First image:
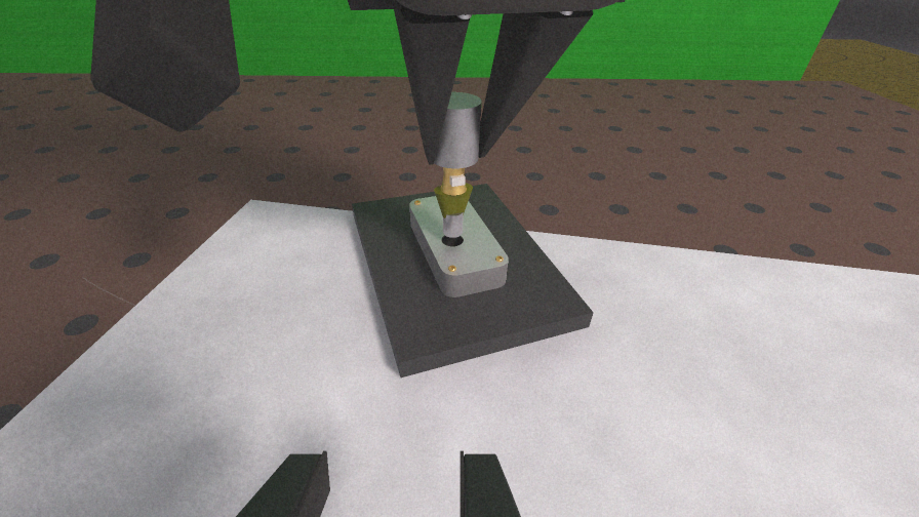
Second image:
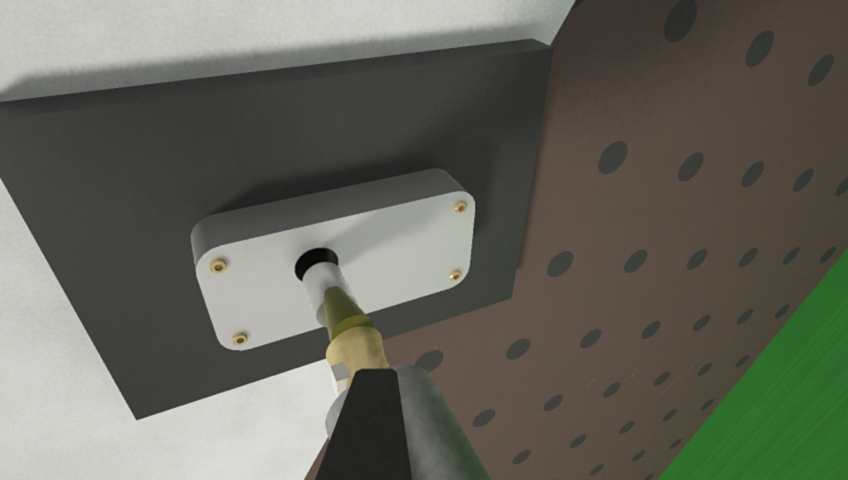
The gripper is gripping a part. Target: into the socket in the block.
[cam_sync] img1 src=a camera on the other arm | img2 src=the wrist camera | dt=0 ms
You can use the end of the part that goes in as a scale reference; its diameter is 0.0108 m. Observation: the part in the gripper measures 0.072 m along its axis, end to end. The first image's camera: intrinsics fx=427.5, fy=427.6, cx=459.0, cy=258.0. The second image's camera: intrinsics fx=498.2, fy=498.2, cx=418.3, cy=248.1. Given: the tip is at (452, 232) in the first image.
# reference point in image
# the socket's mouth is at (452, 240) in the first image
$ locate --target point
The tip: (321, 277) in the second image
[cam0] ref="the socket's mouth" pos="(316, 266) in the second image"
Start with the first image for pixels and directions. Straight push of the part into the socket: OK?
Yes. It's lined up and straight, so slide it straight in.
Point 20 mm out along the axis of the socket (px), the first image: (453, 209)
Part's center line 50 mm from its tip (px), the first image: (454, 147)
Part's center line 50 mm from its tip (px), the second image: (391, 428)
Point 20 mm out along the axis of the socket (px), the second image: (338, 312)
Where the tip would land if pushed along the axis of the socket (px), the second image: (316, 266)
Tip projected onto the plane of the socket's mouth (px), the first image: (452, 240)
